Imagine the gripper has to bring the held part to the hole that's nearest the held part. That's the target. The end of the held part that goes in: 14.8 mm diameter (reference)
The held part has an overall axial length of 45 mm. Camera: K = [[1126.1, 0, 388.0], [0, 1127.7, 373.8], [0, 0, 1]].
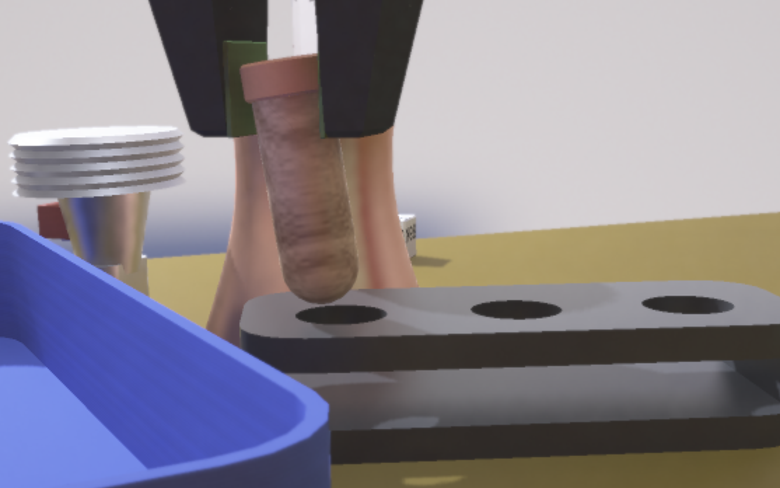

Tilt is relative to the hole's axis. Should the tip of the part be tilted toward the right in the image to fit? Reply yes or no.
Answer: no

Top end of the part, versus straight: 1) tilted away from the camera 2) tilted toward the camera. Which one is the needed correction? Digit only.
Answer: 2

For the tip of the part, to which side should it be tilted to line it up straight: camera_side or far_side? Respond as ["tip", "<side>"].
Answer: ["tip", "far_side"]

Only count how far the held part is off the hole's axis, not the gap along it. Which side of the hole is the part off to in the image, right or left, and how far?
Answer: Left, 2.8 mm

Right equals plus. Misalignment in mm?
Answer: -2.8 mm
